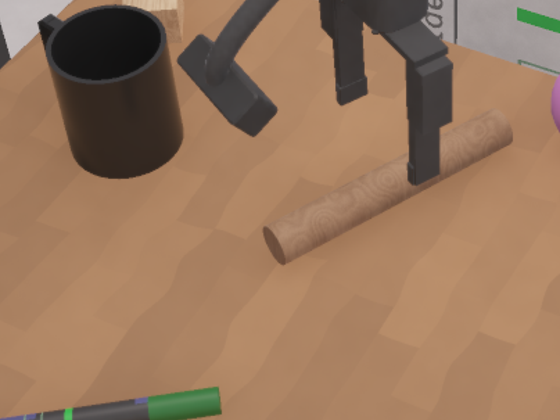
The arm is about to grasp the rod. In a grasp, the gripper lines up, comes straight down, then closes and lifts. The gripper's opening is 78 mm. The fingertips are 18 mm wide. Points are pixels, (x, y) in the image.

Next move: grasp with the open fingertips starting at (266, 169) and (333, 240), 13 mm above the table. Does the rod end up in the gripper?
Yes
